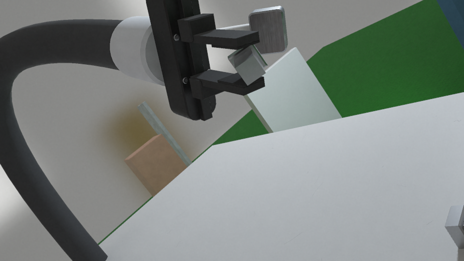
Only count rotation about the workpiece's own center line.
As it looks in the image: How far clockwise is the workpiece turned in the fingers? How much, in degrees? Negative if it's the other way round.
-26.8
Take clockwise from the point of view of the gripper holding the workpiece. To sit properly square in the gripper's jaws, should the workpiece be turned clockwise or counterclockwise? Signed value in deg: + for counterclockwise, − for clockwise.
26.8
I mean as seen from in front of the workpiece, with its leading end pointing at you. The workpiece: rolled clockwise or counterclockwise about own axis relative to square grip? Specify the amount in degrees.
Counterclockwise, 26.8°
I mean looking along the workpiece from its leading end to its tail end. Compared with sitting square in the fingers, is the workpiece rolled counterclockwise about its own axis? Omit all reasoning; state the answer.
Yes
